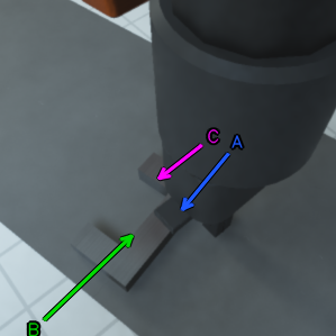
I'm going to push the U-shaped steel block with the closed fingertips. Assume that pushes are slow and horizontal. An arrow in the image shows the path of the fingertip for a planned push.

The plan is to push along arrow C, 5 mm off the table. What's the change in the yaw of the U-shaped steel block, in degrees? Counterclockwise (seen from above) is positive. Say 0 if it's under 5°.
7
